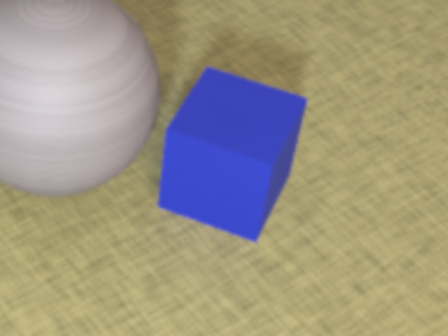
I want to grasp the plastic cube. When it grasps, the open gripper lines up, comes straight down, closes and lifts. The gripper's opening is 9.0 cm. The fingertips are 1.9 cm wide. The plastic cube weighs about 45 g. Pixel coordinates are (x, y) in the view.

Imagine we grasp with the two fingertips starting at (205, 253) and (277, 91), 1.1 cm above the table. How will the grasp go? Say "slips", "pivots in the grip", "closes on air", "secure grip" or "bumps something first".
secure grip
